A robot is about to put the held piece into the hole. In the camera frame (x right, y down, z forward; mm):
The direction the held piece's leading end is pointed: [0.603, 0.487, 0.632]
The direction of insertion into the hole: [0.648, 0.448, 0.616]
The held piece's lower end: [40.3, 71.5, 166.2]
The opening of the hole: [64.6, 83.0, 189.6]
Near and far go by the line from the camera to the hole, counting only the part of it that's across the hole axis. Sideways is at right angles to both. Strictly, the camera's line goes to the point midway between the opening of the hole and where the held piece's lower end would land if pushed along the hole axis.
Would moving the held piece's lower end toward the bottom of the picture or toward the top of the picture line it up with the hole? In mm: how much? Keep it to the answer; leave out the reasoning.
up, 4.8 mm

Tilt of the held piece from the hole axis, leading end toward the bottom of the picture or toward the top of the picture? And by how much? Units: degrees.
down, 3 degrees

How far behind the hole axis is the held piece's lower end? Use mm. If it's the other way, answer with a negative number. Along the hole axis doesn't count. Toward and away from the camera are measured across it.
-0.3

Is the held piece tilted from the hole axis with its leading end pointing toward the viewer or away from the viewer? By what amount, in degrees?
away, 2 degrees
